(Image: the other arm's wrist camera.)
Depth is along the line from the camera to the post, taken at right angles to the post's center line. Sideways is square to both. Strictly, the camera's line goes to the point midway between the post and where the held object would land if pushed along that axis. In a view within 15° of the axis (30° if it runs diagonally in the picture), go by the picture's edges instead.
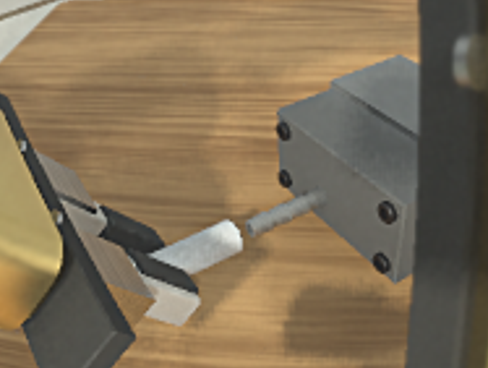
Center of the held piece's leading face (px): (234,235)
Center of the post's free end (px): (249,229)
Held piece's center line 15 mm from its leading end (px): (192,254)
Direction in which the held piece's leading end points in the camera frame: [0.85, -0.30, 0.43]
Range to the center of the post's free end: 18.9 cm
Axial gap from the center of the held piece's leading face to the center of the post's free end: 2.9 mm
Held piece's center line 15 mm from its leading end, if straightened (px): (191,253)
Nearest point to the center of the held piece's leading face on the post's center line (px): (241,232)
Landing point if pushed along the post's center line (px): (242,231)
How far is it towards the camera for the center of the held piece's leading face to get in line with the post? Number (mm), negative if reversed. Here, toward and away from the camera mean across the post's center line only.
6.9
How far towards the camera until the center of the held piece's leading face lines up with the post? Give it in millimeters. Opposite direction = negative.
6.9
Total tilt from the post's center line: 2°
